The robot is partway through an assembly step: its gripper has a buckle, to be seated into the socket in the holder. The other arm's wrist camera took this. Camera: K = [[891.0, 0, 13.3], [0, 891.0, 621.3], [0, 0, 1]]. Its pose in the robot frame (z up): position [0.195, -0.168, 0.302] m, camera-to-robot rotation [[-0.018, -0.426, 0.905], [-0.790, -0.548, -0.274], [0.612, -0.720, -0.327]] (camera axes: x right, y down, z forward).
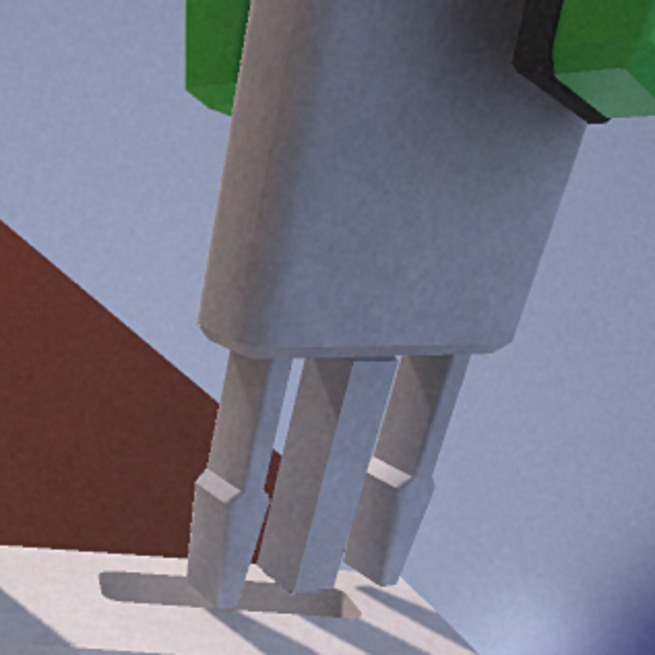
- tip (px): [292, 581]
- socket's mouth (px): [227, 593]
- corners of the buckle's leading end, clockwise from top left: [184, 578], [358, 558], [398, 584], [217, 608]
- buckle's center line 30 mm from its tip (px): [393, 195]
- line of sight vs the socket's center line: 68 degrees
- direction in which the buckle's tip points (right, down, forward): [-0.07, 0.86, 0.50]
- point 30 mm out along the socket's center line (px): [300, 210]
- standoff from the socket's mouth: 1.5 mm
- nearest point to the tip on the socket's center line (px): [230, 578]
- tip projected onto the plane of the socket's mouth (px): [289, 597]
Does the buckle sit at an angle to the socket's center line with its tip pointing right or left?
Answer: left
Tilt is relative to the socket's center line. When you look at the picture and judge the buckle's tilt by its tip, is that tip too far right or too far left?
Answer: The tip is too far left.
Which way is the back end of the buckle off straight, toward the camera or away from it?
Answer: Toward the camera, by 5°.
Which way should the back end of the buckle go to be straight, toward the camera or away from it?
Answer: Away from the camera, by 5°.
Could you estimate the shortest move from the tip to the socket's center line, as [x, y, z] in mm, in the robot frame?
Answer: [-0.1, 4.6, -3.0]
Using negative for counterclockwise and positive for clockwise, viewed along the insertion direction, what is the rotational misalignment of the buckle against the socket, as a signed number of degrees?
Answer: -22°
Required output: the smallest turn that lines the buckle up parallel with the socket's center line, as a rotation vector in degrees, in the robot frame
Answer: [0, 4, -3]
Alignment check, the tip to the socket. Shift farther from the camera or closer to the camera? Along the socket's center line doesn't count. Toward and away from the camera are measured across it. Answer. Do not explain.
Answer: closer
